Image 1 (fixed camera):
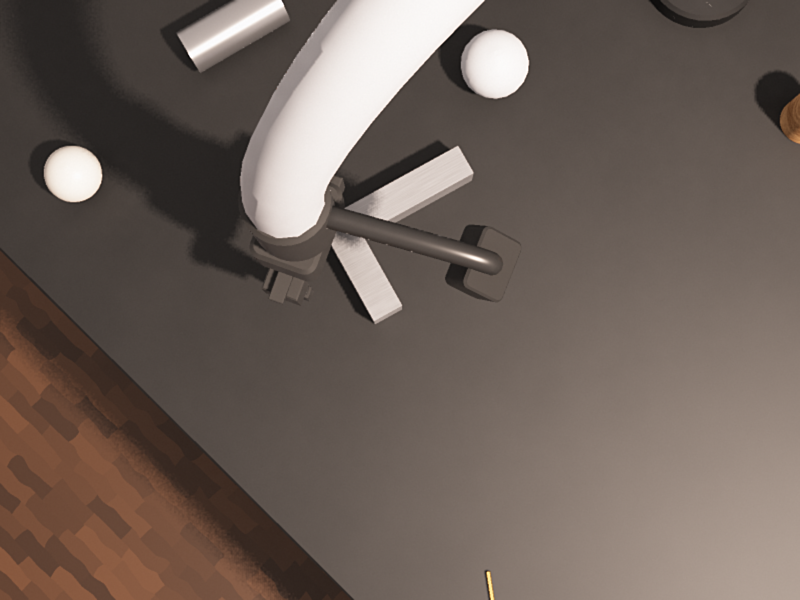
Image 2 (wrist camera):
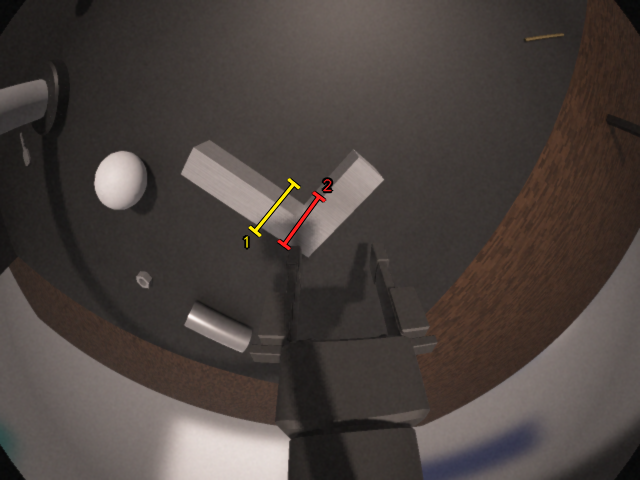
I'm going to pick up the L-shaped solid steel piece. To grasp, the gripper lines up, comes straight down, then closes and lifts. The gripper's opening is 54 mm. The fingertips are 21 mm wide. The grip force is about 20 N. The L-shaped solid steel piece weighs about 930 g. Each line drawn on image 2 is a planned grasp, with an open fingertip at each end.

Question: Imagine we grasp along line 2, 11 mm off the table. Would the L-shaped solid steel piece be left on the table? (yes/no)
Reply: yes
